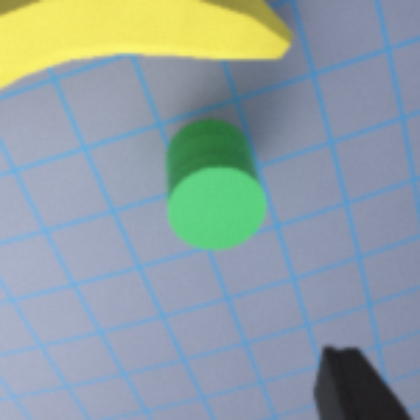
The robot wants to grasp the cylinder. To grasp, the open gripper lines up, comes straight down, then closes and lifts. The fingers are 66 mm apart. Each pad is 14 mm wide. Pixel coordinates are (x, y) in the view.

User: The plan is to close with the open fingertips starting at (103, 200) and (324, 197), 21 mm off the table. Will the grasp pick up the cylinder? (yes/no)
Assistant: yes
